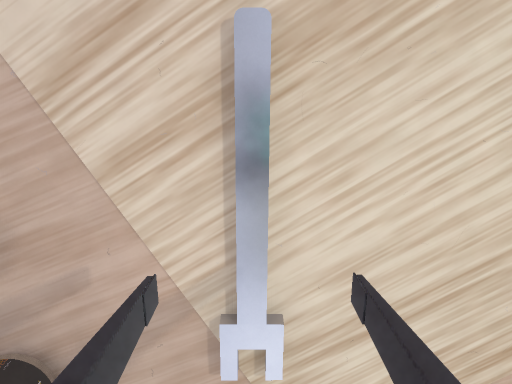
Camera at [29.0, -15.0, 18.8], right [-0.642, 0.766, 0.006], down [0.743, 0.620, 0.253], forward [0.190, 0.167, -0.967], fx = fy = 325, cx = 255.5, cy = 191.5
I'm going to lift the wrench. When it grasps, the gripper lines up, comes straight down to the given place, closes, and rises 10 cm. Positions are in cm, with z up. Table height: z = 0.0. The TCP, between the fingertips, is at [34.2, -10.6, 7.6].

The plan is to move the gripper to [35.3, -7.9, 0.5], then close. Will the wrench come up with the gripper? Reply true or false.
true

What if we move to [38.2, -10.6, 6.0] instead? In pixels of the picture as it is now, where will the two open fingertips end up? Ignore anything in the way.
[115, 332] and [280, 331]

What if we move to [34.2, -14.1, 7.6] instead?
[80, 234] and [284, 233]

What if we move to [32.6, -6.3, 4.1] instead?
[266, 279] and [415, 278]

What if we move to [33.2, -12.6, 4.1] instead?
[156, 212] and [315, 211]

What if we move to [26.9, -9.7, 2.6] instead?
[287, 145] and [437, 144]

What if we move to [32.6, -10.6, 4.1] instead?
[196, 227] and [352, 226]
